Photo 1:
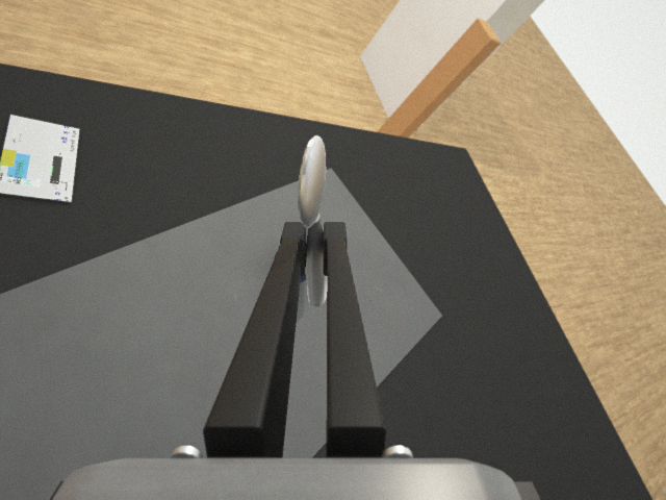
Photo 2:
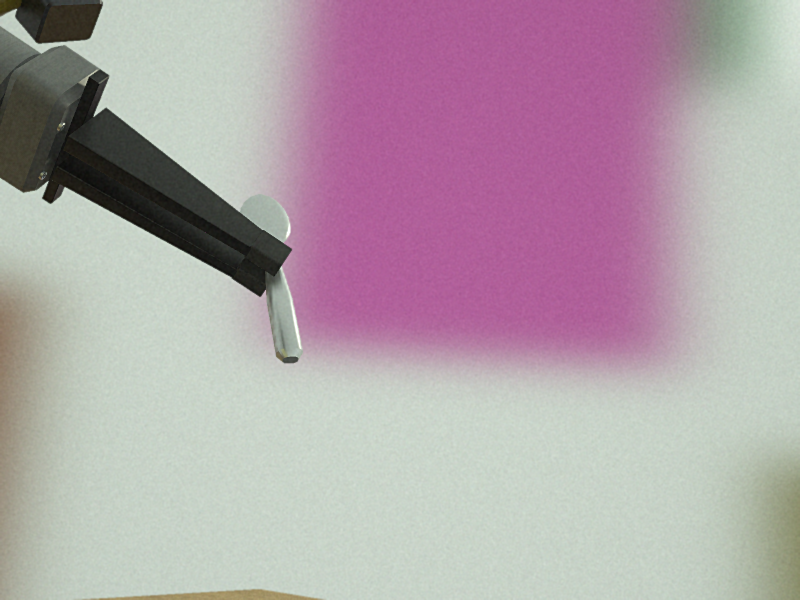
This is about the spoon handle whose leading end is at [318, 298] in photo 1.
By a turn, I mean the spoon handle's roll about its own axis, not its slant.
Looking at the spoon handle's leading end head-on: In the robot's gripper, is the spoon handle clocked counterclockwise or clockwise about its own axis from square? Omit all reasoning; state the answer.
Counterclockwise

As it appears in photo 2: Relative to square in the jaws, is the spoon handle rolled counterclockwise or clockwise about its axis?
Counterclockwise
